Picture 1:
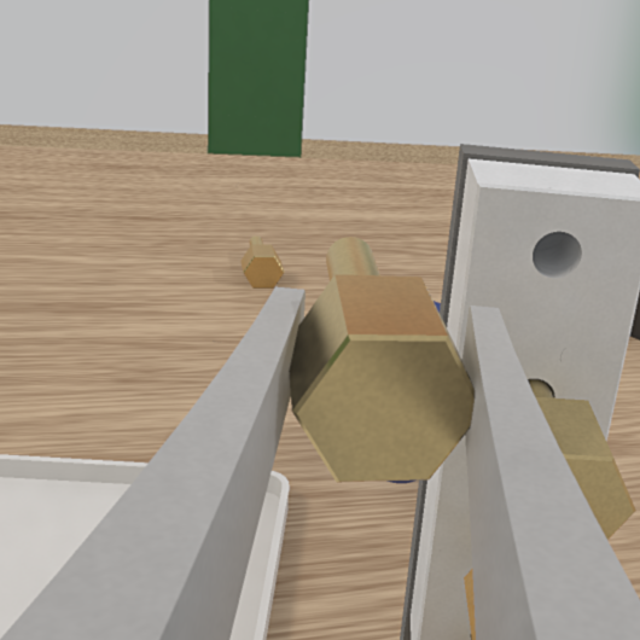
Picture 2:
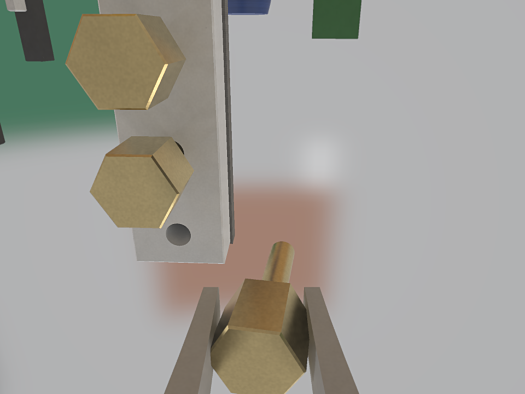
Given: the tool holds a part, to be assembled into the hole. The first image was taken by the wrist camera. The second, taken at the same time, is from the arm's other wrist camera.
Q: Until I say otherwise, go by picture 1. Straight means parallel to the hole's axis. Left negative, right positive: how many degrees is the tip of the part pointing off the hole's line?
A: -7°
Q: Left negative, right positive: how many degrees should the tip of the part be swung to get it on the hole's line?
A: 7°
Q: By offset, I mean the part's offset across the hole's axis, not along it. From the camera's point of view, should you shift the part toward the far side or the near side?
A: The far side
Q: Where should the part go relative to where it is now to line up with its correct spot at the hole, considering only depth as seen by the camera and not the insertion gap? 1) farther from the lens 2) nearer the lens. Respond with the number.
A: 1
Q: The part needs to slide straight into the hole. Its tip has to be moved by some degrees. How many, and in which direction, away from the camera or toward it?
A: 2 degrees, away from the camera.
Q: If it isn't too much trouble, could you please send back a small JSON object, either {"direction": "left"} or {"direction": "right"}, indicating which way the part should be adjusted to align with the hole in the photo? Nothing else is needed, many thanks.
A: {"direction": "right"}
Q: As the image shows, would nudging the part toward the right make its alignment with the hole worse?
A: No
